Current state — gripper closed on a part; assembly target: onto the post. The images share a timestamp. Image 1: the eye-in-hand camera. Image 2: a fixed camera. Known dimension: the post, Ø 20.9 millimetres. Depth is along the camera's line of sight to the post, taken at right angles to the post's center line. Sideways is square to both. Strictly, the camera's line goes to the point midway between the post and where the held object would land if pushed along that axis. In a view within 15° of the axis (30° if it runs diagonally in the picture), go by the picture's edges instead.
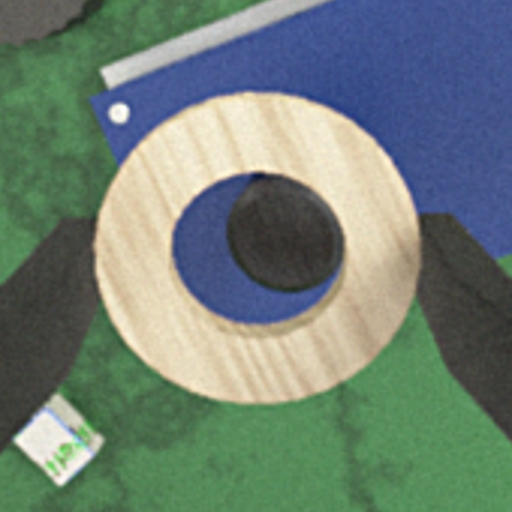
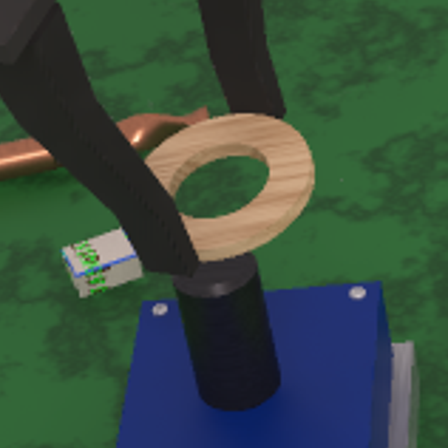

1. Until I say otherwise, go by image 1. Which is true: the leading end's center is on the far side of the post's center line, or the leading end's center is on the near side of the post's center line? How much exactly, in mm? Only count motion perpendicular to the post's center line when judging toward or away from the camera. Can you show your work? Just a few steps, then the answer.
Image 1: leading end at (257, 245), post at (284, 239)
Image 2: leading end at (223, 192), post at (213, 263)
Let g be the gap along the axis, d the offset away from image 1's camera, and s the offset to the right in image 1
s ≈ -3.2 mm
In image 1 it looks 2.3 mm out along the axis: 0.37 g + 0.93 d + 0.03 s = 2.3
In image 2 it looks 15.6 mm out along the axis: 0.81 g + 0.5 d - 0.3 s = 15.6
Solving: g = 21.8 mm, d = -6.1 mm
Answer: Near side, 6.1 mm
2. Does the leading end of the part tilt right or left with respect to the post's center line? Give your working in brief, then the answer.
Leading end at (257, 245)
10 mm back along its center line: (258, 275)
If it were straight, that would be at (244, 272)
The difference has a component of 13.7 px right
At about 7.74 px/mm, that's 13.7 / 7.74 = 1.8 mm
Its back end leans asin(1.8 / 10) = 10° that way, so its leading end points left
Answer: Left
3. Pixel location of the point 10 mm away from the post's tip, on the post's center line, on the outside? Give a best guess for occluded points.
(274, 261)
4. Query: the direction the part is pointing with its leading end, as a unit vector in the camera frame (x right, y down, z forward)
[0.00, -0.19, 0.98]
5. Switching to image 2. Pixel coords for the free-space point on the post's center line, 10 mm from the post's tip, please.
(205, 230)
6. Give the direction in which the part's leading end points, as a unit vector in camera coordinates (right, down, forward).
[0.31, 0.67, 0.67]
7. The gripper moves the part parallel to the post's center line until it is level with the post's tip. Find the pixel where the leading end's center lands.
(239, 266)
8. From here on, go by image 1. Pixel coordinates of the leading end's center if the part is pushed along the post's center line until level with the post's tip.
(281, 199)
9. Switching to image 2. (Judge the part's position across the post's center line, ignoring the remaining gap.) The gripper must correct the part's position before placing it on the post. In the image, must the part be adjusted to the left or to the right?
To the left
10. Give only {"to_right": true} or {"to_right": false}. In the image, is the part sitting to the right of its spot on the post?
{"to_right": true}
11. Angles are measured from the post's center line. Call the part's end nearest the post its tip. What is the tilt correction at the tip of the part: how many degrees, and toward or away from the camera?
8° toward the camera
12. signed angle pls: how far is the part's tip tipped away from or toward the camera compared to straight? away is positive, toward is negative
+8°
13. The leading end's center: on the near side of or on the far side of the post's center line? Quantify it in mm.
Near side, 3.6 mm
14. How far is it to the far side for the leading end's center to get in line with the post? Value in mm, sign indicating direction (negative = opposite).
3.6
